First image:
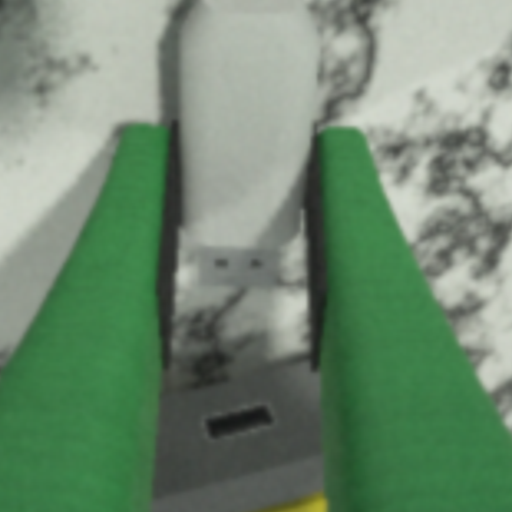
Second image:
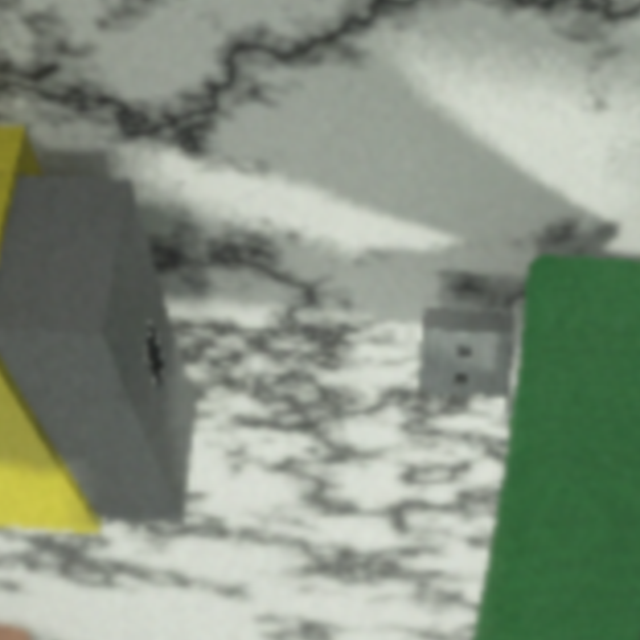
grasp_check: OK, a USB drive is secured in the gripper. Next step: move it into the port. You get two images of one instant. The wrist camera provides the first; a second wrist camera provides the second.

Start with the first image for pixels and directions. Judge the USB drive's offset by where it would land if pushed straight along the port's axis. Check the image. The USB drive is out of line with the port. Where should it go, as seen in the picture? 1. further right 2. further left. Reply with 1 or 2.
1

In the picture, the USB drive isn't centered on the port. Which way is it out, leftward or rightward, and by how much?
Leftward, 1.6 mm

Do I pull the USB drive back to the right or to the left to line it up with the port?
right

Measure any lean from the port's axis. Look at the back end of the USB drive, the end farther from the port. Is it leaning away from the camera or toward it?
Toward it

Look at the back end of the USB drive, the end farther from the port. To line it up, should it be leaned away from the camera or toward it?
Away

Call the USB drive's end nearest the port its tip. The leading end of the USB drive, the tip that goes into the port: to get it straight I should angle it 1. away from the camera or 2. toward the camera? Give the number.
2

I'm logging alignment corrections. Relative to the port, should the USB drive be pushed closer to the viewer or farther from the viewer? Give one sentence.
It should be pushed closer to the viewer.

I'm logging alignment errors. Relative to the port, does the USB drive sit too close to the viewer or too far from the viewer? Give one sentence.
It sits too far from the viewer.

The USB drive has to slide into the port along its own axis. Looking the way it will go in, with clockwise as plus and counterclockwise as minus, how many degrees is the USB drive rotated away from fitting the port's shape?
+19°

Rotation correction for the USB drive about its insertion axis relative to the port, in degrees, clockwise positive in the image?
-19
